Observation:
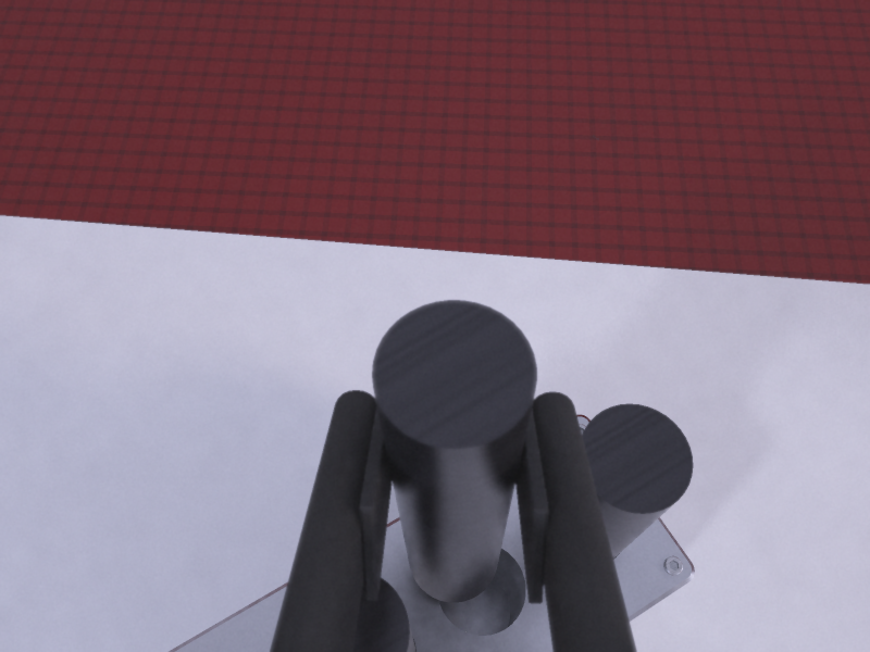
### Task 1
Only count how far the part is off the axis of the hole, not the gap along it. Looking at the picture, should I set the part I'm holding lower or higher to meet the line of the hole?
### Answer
lower
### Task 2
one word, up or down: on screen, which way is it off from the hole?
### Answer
up
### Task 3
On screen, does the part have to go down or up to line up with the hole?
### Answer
Down
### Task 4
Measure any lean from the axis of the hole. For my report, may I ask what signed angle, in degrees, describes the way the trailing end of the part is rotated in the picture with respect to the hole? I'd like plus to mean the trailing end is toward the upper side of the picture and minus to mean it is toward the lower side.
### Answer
+2.9°
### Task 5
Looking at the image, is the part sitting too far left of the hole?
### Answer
Yes
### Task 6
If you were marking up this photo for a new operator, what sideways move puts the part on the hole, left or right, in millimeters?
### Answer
Right, 7.5 mm
